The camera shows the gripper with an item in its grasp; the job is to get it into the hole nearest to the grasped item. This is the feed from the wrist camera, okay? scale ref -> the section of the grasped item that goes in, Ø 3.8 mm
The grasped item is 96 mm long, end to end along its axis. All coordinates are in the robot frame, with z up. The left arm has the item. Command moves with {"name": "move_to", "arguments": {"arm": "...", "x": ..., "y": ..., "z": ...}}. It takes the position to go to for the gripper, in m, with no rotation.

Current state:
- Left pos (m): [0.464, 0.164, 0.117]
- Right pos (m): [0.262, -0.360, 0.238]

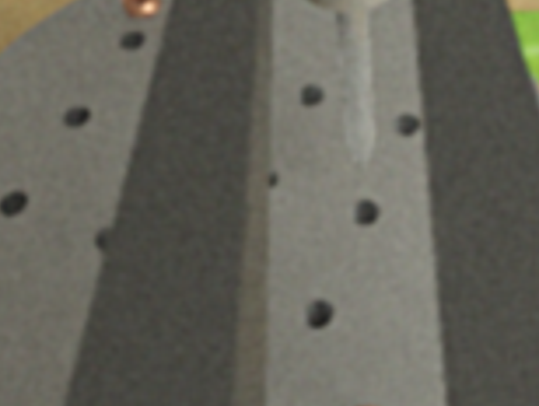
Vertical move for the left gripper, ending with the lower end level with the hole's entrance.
{"name": "move_to", "arguments": {"arm": "left", "x": 0.464, "y": 0.164, "z": 0.107}}
